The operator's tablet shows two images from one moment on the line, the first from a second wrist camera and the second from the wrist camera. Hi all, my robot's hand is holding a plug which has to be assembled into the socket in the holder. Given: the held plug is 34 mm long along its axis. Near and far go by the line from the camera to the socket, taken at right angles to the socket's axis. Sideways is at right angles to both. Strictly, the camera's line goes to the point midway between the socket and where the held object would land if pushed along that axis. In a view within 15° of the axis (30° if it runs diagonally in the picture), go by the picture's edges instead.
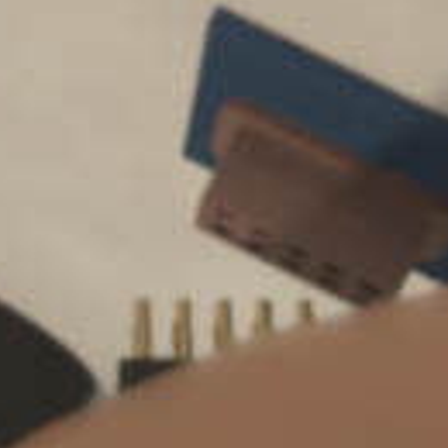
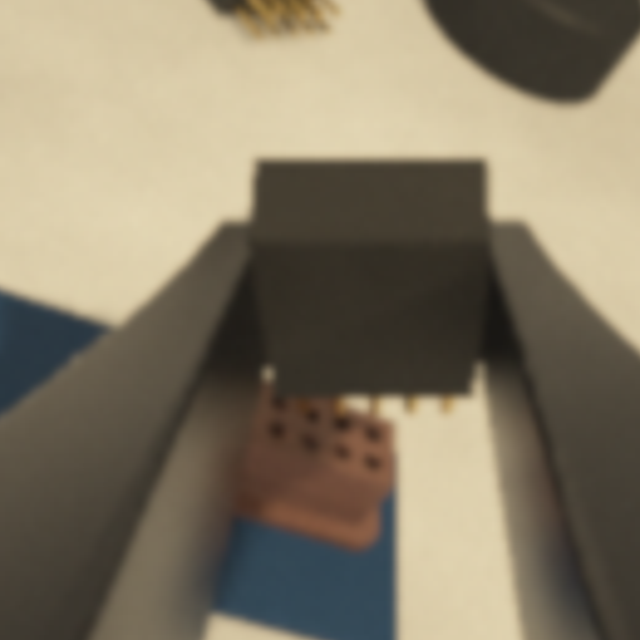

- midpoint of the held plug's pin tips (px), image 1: x=221, y=313
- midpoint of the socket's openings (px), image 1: x=294, y=259
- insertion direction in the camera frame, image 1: [0.44, -0.82, 0.36]
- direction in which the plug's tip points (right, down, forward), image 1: [-0.04, -0.80, 0.59]
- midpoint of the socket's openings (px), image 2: x=311, y=426
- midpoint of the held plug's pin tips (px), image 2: x=375, y=392
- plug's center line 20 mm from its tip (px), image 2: x=372, y=289
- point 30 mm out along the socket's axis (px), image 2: x=457, y=229
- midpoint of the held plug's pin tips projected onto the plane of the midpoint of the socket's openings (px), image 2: x=342, y=435
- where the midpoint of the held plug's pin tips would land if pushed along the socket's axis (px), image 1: x=258, y=242
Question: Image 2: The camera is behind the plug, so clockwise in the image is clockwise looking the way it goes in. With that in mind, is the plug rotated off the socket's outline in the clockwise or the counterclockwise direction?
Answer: It's rotated off in the counterclockwise direction.
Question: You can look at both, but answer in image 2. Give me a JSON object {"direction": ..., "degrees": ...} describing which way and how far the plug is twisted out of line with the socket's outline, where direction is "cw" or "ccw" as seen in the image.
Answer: {"direction": "ccw", "degrees": 4}
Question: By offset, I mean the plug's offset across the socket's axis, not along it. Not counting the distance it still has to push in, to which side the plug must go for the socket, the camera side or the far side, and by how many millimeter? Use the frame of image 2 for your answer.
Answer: To the camera side, 1.6 mm.
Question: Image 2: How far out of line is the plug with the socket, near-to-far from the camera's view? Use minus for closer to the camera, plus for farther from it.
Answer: +1.6 mm
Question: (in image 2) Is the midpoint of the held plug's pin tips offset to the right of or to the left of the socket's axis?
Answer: right
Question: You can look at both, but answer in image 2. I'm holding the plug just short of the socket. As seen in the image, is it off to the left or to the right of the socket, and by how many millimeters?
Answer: To the right, 3.0 mm
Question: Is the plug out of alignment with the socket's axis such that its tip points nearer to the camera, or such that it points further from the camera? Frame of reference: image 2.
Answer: further
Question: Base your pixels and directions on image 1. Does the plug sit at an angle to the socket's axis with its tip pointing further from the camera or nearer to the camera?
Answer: further
